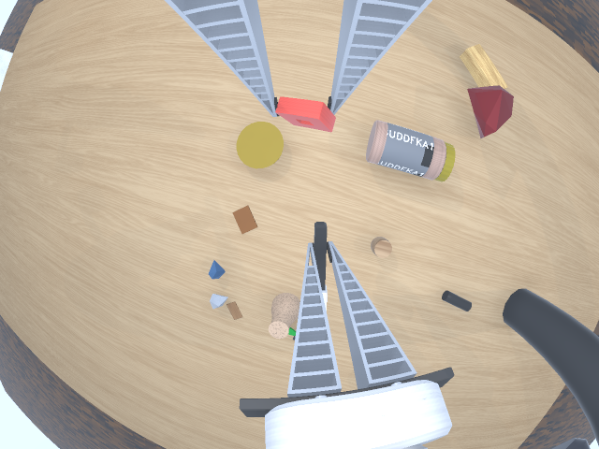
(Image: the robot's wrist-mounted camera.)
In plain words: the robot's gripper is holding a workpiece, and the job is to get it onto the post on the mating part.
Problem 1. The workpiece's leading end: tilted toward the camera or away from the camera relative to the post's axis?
Toward
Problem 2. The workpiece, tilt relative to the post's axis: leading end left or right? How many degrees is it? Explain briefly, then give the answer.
Leading end at (304, 122)
10 mm back along its center line: (308, 108)
If it were straight, that would be at (304, 107)
The difference has a component of 4.0 px right
At about 1.49 px/mm, that's 4.0 / 1.49 = 2.7 mm
Its rear end leans asin(2.7 / 10) = 16° that way, so its leading end points left
Answer: 16° left
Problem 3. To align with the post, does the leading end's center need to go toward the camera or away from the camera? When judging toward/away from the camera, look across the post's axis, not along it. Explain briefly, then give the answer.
Leading end at (304, 122), post at (320, 223)
Gap along the axis ≈ 75.2 mm
Pushed straight on, it lands at (306, 224)
Its miss has a component of 1.6 px toward the camera
Scale that way ≈ 0.52 px/mm
Offset = 1.6 / 0.52 = 3.1 mm
Answer: Away
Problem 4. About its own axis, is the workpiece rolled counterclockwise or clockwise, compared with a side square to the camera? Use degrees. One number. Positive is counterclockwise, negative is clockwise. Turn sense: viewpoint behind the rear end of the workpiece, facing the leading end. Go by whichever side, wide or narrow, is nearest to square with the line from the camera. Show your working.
Across its leading end, its midline runs from (284, 119) to (326, 126)
Square to the camera, that would run from (282, 116) to (327, 128)
So it's rolled about 25° clockwise
Answer: -25
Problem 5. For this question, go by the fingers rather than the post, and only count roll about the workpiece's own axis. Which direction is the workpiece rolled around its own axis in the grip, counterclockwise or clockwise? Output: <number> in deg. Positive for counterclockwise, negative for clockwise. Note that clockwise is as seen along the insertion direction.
-22
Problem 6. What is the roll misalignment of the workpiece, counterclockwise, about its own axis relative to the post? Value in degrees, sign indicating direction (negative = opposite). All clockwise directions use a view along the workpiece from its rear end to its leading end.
-24
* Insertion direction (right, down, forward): [0.02, 0.92, 0.40]
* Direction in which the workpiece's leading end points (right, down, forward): [-0.27, 0.95, 0.16]
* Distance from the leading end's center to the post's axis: 11.4 mm
